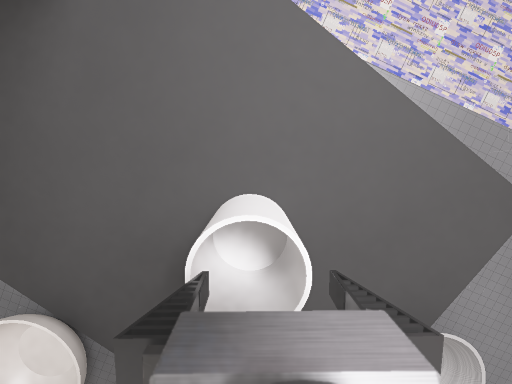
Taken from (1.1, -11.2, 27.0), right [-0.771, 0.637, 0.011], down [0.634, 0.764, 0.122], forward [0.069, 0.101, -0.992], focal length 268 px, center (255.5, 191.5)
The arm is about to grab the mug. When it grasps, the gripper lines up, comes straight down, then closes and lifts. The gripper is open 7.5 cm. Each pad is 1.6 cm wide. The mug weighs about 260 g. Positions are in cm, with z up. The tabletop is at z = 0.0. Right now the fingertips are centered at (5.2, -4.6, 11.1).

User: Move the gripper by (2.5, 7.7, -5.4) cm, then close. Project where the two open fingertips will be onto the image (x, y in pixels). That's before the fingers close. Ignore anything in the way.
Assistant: (255, 336) and (342, 336)

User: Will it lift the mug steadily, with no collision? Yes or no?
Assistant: No
